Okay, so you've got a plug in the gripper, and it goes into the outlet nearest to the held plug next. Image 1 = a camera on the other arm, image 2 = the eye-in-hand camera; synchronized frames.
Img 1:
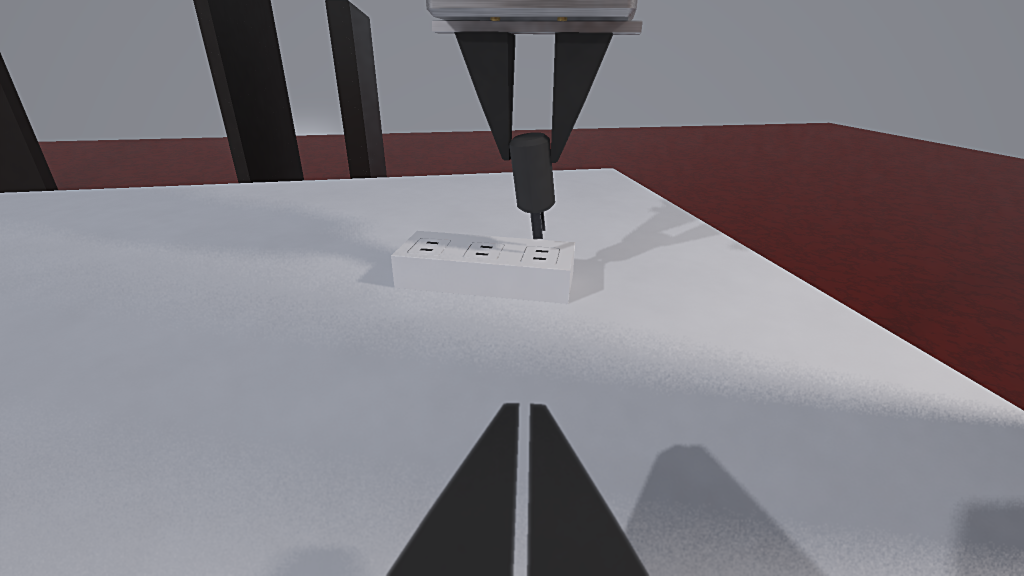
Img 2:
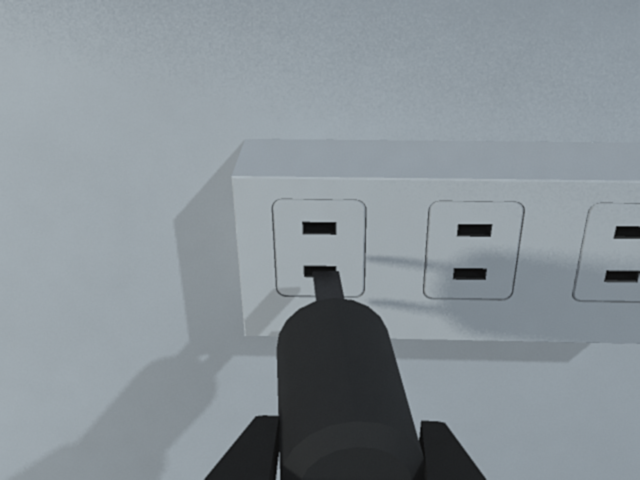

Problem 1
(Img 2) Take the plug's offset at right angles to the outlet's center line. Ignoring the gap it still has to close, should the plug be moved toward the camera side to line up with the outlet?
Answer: Yes
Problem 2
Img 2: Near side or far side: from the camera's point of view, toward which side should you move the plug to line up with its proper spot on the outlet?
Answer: Near side
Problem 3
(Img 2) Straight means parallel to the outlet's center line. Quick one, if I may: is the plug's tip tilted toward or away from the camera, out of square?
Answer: Away
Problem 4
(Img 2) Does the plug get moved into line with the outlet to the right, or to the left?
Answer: left
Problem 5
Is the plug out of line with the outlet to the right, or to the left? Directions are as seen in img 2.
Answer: right
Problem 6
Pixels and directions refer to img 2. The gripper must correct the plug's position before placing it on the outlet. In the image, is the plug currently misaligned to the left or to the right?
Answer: To the right
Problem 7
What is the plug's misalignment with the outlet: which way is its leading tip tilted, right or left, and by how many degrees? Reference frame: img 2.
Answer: Left, 7 degrees
